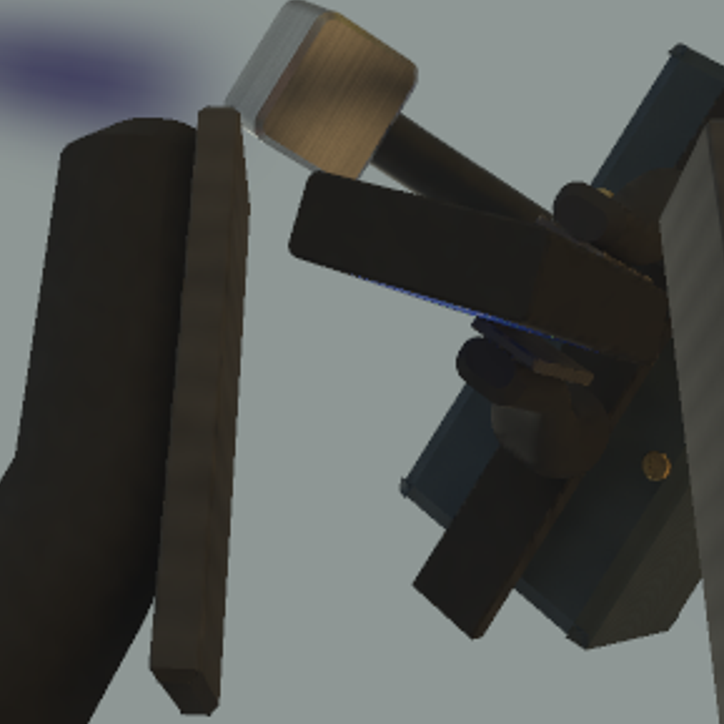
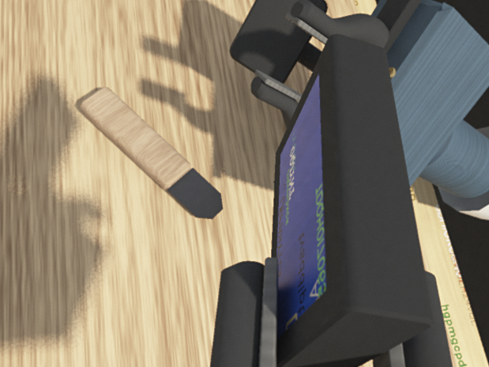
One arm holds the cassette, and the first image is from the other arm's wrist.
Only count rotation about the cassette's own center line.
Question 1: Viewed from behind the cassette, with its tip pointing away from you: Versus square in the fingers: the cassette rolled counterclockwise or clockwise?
Clockwise
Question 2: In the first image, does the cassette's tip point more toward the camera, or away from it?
Toward
